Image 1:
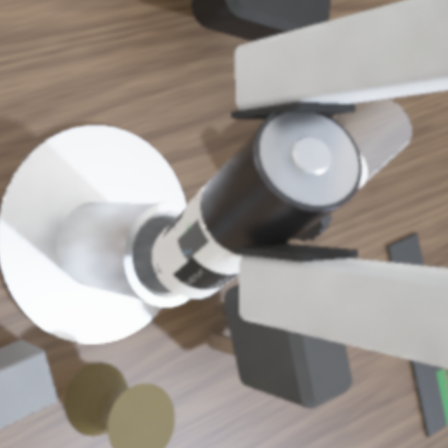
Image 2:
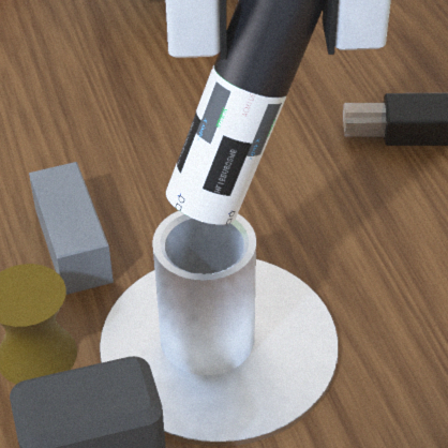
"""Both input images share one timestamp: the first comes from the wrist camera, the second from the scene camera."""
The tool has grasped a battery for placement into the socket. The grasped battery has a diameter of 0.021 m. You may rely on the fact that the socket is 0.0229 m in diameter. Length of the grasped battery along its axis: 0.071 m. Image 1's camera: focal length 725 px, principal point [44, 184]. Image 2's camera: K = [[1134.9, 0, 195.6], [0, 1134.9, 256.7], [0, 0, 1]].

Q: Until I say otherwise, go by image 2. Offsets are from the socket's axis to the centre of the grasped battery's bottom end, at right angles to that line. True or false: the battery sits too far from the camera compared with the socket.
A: True

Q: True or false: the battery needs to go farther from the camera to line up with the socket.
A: False

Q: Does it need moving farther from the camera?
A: No.

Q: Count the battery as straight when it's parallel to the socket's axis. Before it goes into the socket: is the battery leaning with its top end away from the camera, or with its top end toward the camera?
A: away

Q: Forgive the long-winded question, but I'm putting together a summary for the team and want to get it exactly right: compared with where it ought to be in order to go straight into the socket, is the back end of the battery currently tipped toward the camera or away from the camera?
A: Away

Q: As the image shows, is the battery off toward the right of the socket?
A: No

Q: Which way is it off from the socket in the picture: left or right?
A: Left

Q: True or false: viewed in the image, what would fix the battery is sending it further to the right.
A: True

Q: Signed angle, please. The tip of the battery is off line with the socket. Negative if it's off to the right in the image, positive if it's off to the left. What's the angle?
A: 21°
